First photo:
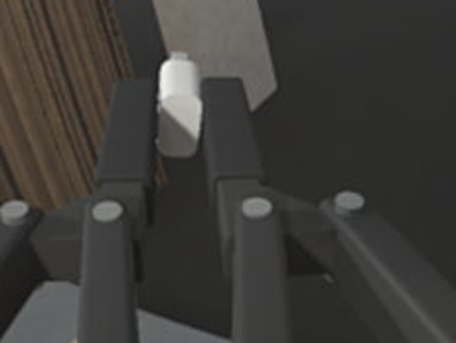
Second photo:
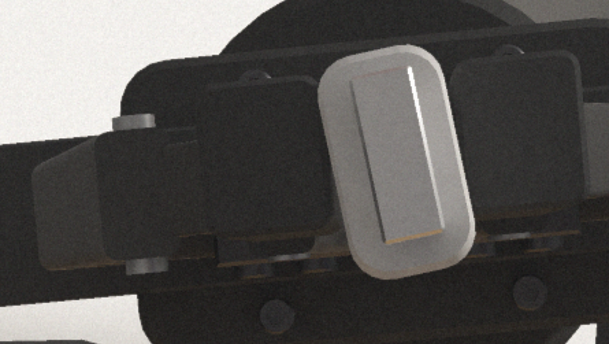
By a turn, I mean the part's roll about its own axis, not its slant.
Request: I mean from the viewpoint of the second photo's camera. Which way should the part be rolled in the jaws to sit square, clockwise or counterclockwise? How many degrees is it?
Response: clockwise, 7 degrees

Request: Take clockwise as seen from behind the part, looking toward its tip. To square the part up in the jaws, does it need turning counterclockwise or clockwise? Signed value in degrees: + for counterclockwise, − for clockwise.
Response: 7
